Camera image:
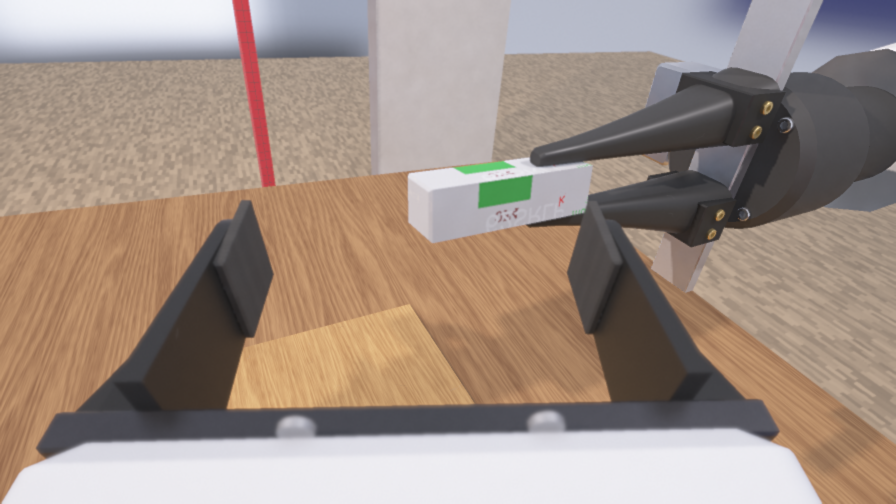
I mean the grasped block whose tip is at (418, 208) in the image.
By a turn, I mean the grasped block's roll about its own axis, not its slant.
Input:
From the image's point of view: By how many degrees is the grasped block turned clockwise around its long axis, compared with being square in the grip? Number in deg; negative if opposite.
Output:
-8

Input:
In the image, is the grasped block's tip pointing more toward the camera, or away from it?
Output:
toward

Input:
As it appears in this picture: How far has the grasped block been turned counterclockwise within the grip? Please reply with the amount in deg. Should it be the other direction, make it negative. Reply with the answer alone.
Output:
8
